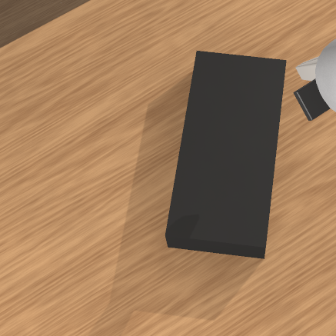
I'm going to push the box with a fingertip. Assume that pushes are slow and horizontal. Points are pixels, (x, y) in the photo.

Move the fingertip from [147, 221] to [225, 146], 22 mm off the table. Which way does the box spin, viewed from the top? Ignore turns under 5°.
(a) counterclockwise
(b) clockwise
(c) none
a
